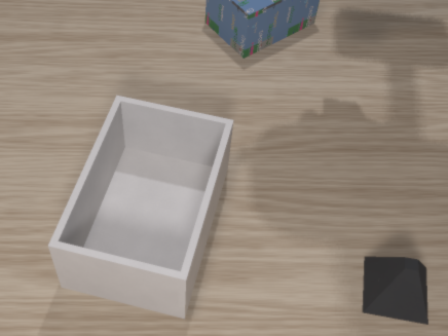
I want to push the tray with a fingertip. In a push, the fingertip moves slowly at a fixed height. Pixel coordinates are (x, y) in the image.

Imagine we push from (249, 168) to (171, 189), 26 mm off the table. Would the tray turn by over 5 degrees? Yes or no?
Yes
